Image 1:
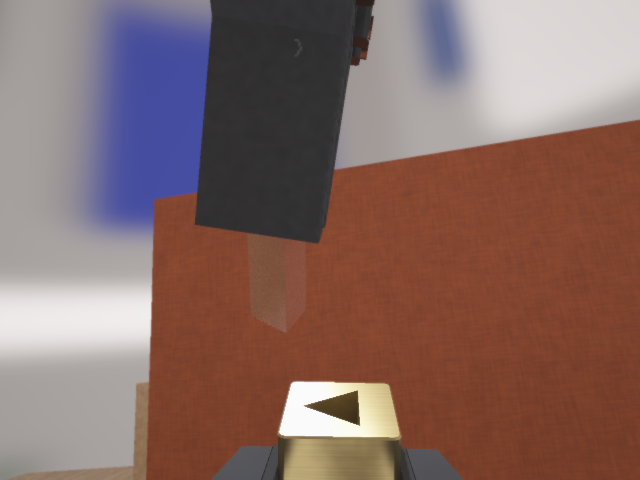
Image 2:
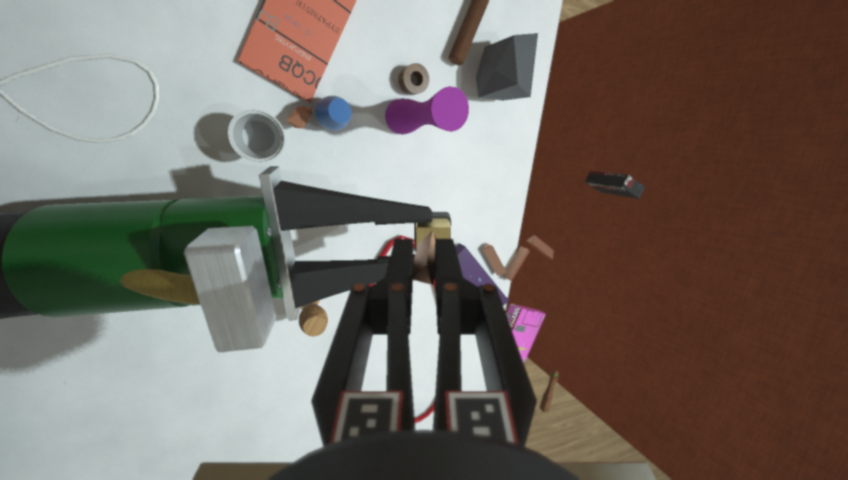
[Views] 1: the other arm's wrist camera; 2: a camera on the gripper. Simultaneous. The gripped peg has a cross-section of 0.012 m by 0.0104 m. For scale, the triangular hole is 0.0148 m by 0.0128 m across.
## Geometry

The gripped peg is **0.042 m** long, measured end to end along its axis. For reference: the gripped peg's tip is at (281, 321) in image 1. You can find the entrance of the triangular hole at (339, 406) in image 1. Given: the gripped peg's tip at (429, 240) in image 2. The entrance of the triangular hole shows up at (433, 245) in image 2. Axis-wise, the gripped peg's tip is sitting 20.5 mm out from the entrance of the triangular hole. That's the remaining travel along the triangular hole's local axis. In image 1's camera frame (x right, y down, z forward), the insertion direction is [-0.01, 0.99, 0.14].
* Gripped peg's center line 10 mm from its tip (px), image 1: (280, 276)
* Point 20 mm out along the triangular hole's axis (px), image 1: (341, 320)
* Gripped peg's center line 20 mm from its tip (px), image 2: (426, 255)
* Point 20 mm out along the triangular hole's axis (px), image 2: (433, 259)
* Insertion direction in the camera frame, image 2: [0.00, -0.41, 0.91]
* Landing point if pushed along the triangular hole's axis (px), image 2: (429, 227)
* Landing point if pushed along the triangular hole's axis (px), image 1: (282, 412)
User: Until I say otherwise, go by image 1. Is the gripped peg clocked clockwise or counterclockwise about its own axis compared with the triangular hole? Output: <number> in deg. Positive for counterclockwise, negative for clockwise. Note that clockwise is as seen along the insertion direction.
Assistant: -14
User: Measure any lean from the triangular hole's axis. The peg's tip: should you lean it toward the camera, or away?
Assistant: toward
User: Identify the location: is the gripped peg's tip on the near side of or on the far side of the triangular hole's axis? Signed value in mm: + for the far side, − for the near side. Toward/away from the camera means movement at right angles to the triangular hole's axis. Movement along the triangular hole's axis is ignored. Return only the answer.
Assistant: -1.7
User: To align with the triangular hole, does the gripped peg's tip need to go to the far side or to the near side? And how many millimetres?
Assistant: 1.7 mm to the far side
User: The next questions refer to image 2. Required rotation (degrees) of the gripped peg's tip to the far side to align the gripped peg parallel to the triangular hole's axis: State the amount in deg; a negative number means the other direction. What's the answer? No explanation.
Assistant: -1
